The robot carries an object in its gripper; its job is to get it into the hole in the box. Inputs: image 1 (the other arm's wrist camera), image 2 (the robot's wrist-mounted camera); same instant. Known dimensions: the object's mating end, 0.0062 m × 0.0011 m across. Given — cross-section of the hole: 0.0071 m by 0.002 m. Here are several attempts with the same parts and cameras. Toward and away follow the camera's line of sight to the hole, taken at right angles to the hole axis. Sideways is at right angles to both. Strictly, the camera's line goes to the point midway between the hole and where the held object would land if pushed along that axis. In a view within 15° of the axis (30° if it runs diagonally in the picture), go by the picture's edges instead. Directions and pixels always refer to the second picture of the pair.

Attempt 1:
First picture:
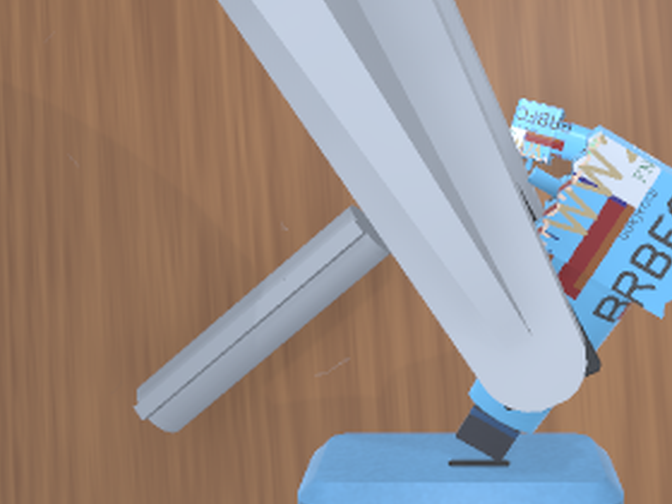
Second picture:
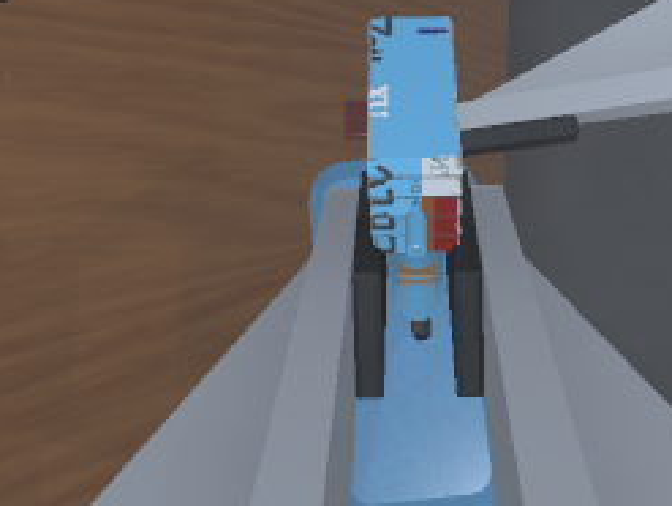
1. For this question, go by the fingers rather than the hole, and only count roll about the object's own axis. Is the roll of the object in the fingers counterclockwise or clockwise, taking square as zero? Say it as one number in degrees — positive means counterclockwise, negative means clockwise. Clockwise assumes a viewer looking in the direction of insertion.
0

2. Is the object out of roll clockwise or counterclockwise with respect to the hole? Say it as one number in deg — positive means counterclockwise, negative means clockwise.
-4

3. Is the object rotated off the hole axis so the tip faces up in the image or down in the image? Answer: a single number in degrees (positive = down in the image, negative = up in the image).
30

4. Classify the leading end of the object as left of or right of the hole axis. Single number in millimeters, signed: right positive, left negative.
0.1

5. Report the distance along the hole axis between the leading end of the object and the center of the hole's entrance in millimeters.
2.0 mm

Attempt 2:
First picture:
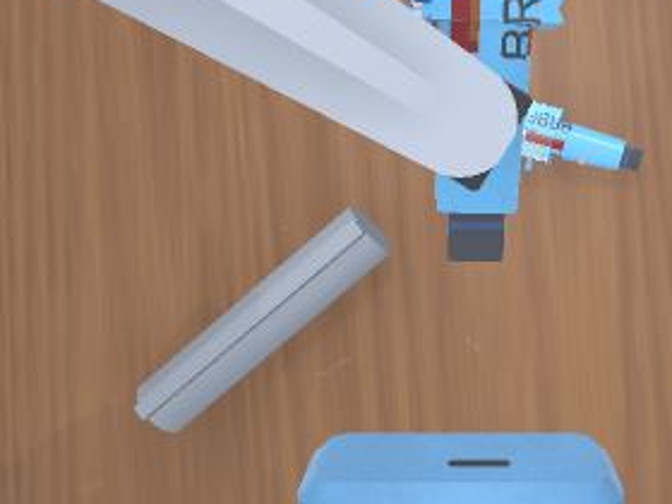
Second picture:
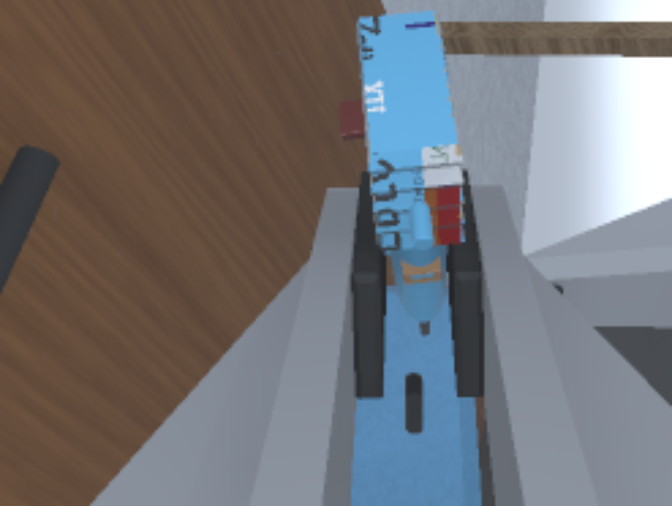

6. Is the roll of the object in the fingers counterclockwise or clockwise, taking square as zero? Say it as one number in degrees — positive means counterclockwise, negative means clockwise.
5

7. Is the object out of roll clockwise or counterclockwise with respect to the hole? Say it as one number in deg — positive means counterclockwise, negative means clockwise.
5

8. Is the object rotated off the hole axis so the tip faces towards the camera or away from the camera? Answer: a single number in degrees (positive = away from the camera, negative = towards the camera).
-1

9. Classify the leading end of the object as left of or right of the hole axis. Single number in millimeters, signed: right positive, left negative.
1.3

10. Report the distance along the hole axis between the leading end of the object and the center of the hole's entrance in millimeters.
24.6 mm

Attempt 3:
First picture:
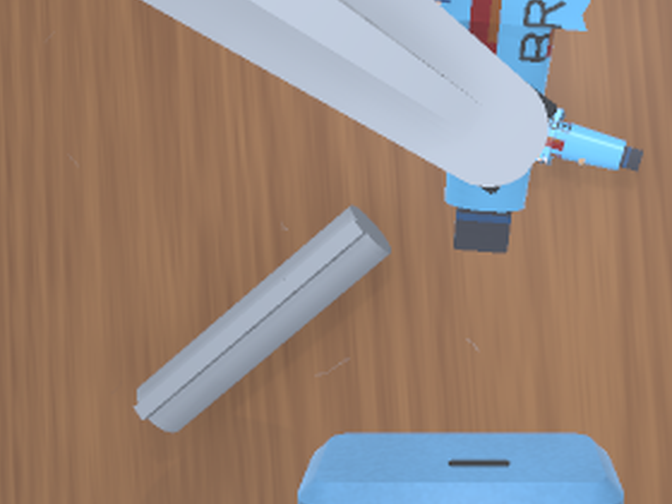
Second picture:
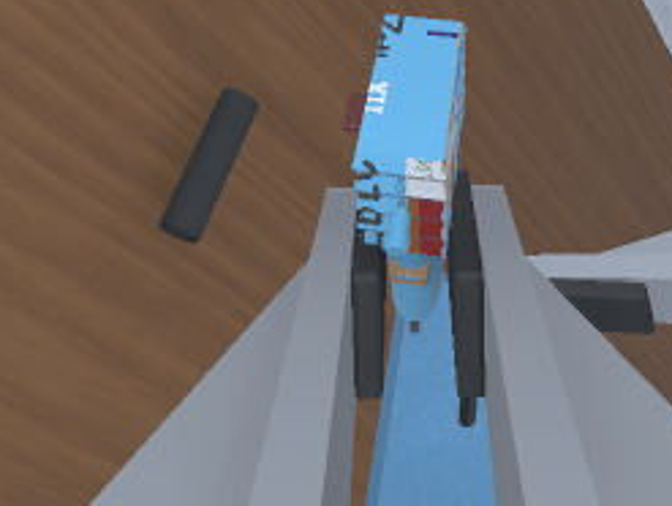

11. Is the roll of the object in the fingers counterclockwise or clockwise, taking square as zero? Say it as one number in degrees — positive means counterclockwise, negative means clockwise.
-9

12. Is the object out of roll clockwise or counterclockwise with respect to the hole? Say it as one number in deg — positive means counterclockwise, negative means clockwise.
1

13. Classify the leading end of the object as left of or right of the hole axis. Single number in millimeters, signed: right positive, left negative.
-1.0

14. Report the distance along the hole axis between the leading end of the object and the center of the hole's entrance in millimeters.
25.3 mm

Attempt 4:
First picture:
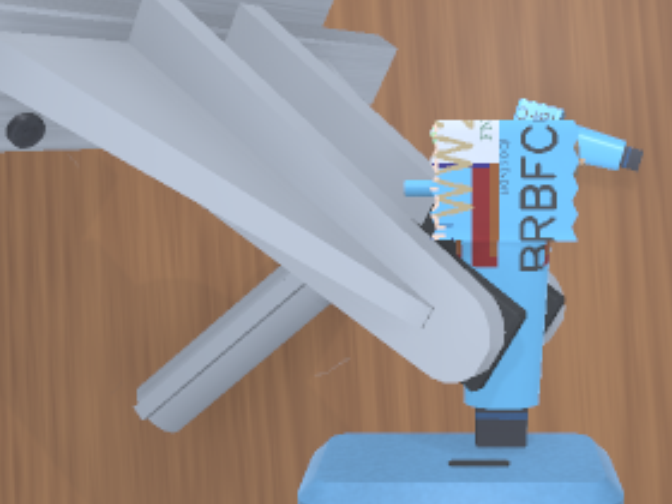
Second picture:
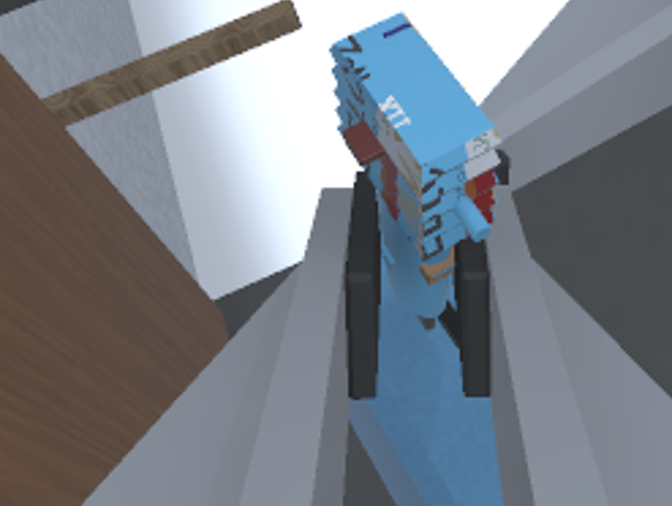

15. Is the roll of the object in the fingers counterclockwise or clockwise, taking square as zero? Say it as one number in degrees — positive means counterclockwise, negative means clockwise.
30

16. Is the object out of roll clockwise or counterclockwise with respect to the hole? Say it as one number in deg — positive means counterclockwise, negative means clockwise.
-2

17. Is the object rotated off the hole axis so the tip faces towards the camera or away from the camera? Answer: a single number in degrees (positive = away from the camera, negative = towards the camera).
1

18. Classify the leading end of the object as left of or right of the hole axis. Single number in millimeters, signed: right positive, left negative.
-3.7

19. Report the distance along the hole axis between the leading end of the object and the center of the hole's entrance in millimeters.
1.1 mm

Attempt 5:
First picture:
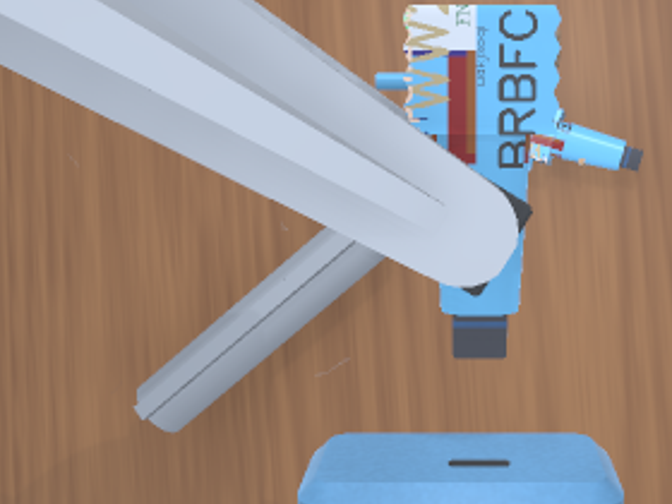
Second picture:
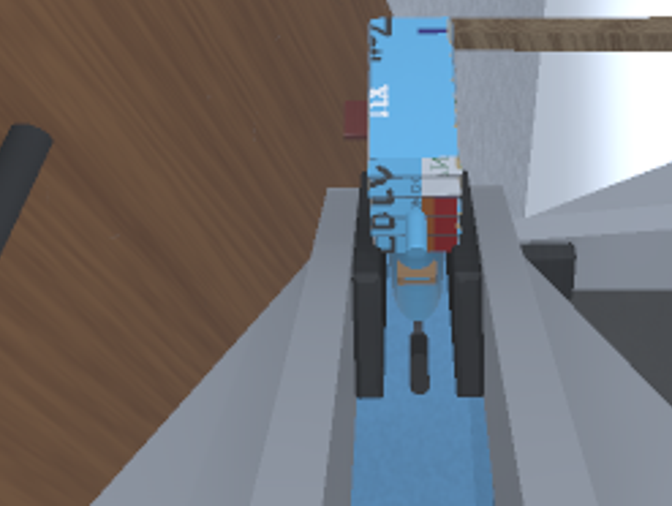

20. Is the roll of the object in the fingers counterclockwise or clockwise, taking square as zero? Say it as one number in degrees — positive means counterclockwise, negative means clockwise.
0

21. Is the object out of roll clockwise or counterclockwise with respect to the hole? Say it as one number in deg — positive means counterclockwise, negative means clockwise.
0

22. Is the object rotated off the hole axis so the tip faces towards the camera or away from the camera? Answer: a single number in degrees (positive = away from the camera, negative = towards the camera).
0

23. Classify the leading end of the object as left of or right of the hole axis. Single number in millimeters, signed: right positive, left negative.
0.0

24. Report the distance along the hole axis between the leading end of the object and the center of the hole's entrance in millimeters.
13.0 mm
